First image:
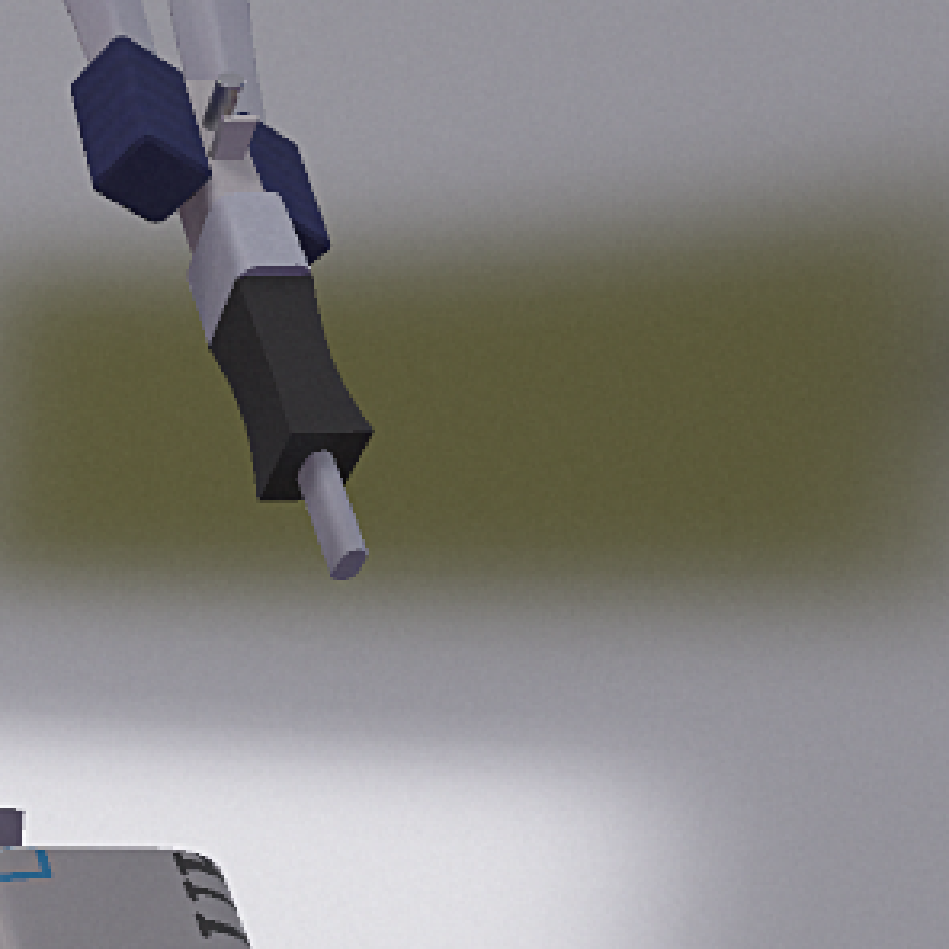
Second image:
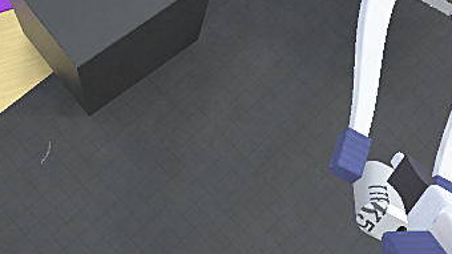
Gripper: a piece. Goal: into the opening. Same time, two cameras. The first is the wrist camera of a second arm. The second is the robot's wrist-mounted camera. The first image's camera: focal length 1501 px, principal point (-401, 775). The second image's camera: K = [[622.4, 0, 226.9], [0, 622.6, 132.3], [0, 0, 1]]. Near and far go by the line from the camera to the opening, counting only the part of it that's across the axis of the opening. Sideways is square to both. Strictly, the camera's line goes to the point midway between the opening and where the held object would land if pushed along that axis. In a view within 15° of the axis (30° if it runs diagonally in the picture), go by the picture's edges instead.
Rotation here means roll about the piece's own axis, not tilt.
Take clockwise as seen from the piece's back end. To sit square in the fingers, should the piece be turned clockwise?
no

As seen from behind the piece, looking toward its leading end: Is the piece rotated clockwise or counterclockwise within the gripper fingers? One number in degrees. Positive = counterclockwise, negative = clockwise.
-31

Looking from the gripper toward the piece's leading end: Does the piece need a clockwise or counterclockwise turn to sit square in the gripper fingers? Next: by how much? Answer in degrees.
counterclockwise, 31°

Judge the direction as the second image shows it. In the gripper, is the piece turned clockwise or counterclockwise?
clockwise
